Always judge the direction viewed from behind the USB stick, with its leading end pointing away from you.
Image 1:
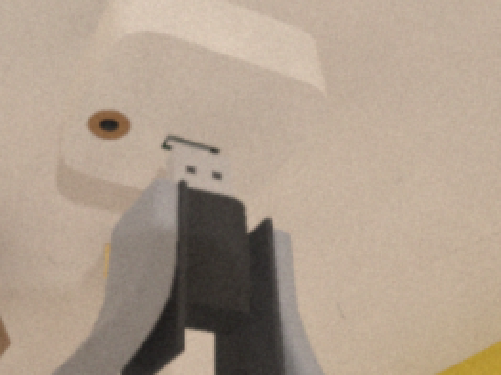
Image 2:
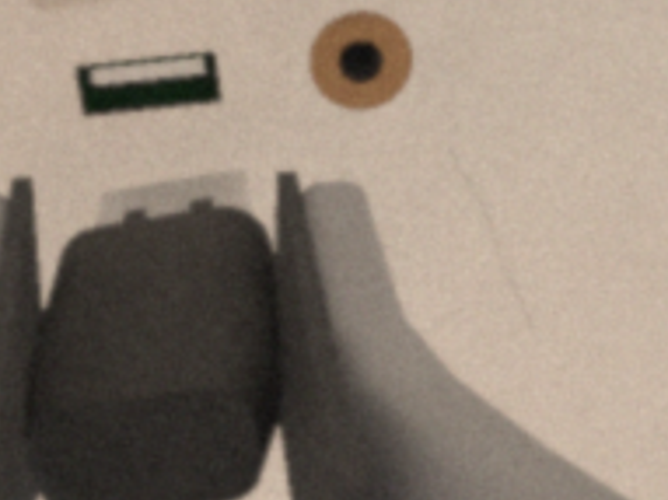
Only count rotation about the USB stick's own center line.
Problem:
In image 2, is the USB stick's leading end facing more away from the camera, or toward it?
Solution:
Away

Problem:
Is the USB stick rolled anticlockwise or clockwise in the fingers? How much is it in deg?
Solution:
11° anticlockwise
